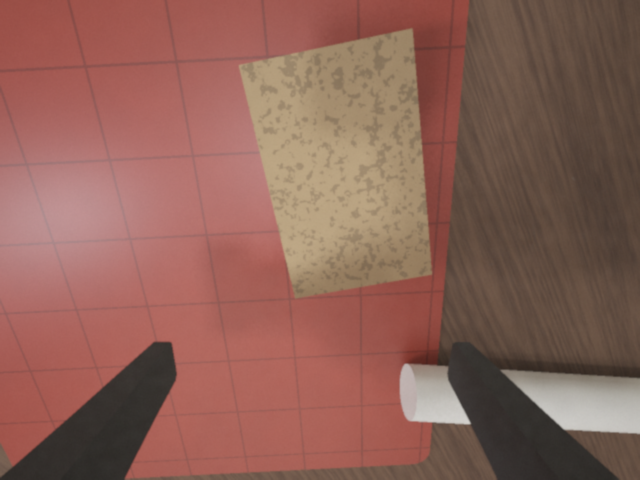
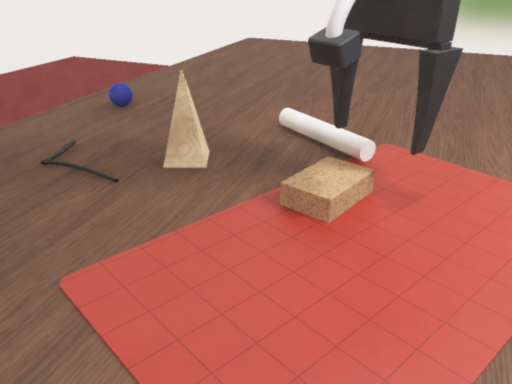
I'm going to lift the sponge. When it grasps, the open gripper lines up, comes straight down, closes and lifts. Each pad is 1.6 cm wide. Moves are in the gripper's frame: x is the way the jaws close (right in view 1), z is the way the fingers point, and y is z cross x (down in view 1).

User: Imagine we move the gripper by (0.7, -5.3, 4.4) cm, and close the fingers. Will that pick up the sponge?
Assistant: Yes.

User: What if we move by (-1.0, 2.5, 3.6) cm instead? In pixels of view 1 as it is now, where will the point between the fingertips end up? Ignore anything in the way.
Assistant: (292, 349)

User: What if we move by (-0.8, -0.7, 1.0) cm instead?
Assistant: (290, 324)

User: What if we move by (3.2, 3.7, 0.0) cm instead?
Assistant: (395, 437)

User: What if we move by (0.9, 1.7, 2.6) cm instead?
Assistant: (334, 350)

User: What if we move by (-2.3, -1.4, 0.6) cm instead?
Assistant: (247, 312)

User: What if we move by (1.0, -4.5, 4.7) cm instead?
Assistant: (337, 202)

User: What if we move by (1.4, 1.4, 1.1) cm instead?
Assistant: (348, 369)
